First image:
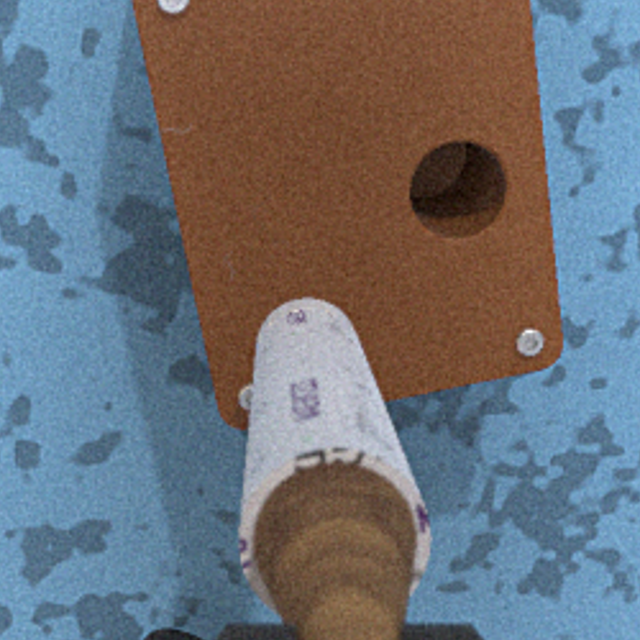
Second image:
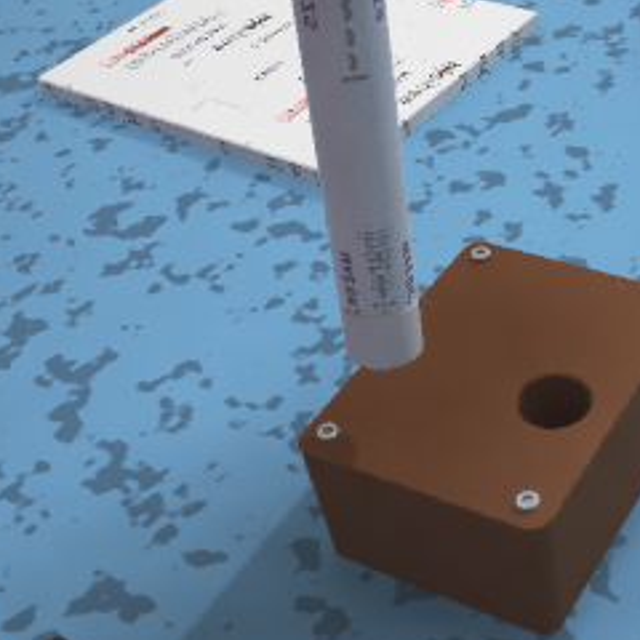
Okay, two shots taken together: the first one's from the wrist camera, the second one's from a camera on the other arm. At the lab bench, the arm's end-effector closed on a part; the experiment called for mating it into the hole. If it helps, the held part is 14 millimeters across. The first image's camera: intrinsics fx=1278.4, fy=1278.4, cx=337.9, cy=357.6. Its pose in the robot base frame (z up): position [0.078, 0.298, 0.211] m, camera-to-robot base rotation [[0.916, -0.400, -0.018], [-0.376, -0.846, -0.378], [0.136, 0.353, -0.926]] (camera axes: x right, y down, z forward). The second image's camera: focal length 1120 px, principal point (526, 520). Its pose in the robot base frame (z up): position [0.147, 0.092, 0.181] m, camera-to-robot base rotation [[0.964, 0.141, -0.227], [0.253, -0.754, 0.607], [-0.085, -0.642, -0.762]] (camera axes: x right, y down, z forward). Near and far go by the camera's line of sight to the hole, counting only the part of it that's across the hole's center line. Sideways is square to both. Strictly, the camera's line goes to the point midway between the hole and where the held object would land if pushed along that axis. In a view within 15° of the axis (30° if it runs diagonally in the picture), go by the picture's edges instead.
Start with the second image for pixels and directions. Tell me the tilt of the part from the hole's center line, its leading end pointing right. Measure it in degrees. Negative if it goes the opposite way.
-4

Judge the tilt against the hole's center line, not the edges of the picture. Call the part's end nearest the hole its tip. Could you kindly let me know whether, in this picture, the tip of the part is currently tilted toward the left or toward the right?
The tip is tilted toward the left.

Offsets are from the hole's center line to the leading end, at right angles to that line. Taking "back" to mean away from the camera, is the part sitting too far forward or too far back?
too far back

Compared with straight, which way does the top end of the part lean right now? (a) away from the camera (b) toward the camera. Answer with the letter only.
a
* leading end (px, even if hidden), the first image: (307, 347)
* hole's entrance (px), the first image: (459, 191)
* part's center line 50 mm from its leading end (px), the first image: (319, 431)
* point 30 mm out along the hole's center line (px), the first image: (513, 248)
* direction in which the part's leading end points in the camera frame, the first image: [-0.05, -0.17, 0.98]
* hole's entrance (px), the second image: (553, 400)
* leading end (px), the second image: (385, 353)
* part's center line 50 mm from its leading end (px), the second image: (348, 73)
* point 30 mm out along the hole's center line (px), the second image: (541, 273)
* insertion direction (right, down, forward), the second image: [0.09, 0.64, 0.76]
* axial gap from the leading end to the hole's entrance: 14.1 mm
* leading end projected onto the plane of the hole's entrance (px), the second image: (398, 408)
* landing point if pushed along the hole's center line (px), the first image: (296, 314)

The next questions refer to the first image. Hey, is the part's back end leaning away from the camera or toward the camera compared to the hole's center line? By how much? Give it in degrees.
toward, 12 degrees
